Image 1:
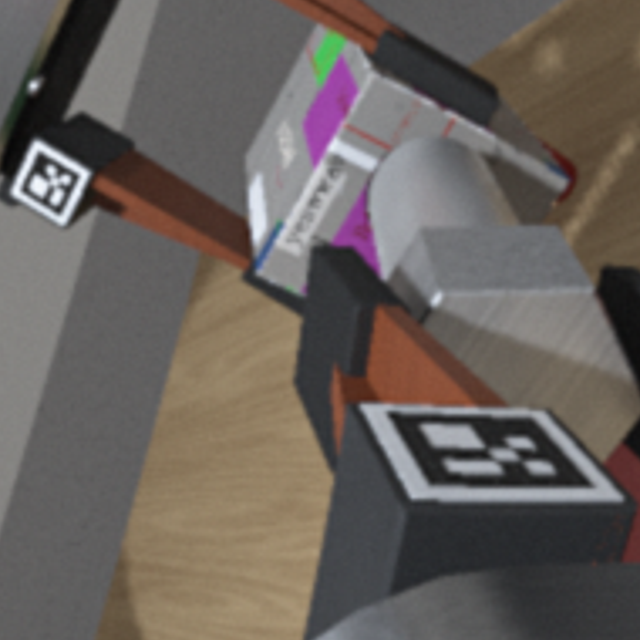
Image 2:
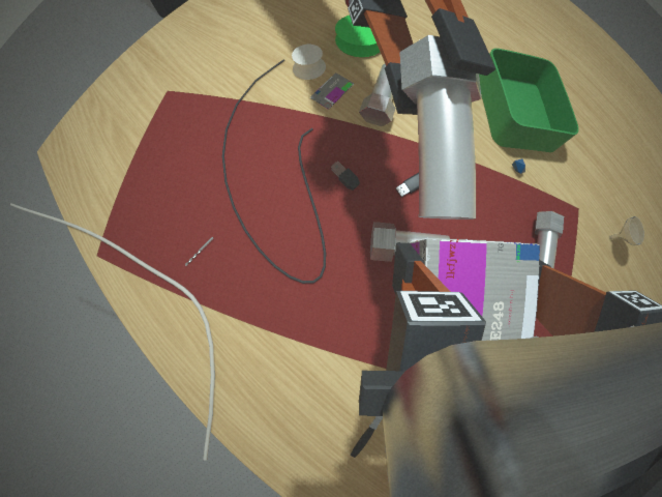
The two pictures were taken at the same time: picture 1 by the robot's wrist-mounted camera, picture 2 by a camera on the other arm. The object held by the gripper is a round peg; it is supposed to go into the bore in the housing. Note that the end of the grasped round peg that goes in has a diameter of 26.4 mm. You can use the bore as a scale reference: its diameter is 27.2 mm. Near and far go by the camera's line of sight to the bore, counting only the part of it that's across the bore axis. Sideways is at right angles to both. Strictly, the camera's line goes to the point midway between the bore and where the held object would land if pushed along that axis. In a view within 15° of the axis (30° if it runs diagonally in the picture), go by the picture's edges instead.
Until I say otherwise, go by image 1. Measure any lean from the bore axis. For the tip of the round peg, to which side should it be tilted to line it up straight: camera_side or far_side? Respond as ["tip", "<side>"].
["tip", "camera_side"]
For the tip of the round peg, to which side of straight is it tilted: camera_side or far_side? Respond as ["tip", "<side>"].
["tip", "far_side"]
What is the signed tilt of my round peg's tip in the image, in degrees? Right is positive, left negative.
2°
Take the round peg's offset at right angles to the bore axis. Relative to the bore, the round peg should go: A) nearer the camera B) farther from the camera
B
